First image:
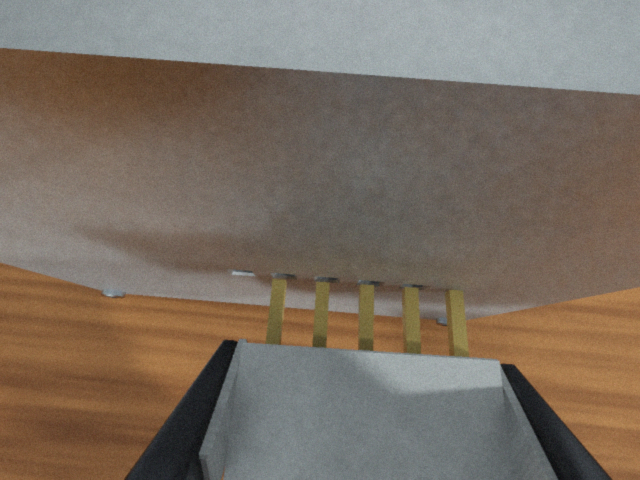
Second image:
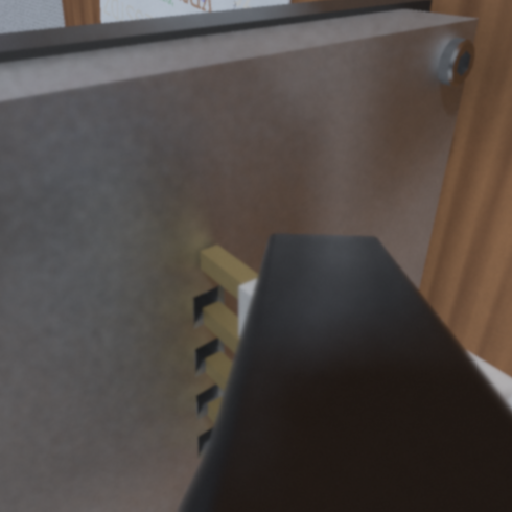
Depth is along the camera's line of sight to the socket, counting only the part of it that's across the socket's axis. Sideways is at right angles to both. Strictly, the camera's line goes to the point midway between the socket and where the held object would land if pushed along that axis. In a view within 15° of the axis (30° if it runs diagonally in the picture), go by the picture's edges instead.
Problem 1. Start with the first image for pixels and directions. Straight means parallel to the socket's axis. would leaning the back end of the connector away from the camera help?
yes
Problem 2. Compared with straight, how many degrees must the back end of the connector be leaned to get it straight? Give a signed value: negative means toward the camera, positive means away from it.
+4°
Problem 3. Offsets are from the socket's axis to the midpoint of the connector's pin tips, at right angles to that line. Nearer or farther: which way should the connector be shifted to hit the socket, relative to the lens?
Nearer
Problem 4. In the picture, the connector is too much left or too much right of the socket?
Too much right
